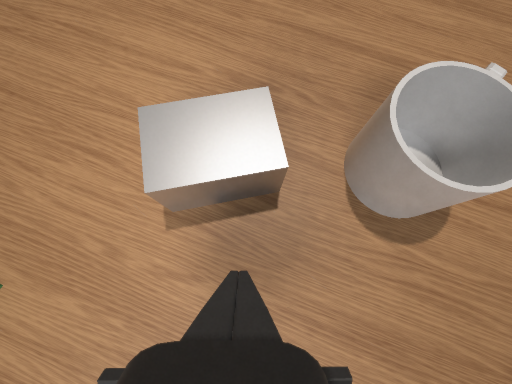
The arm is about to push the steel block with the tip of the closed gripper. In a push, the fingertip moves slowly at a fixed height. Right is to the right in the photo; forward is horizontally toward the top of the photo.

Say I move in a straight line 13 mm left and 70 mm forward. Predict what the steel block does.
It slides along with almost no turn.
